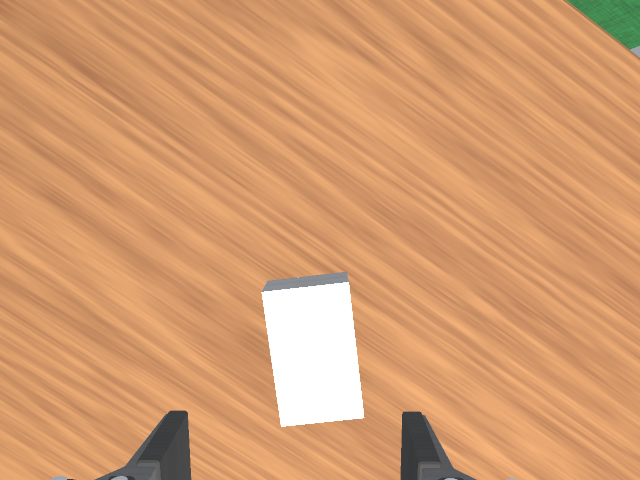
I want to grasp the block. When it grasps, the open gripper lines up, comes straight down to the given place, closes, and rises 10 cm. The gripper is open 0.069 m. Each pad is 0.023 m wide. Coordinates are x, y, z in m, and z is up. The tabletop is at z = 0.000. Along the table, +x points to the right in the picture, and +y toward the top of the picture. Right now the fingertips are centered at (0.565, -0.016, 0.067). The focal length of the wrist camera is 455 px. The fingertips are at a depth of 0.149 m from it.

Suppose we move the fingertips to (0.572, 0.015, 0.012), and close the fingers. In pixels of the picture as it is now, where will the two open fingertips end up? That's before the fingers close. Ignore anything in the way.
(238, 305) and (397, 305)

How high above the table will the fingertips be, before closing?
0.012 m

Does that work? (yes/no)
yes

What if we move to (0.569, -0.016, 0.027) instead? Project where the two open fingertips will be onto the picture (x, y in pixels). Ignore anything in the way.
(226, 388) and (393, 389)

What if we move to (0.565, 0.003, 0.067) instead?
(187, 392) and (402, 393)

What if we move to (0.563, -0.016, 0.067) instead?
(183, 446) and (394, 447)

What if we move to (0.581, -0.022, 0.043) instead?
(250, 423) and (432, 424)

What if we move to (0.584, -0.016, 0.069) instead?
(244, 452) and (459, 453)
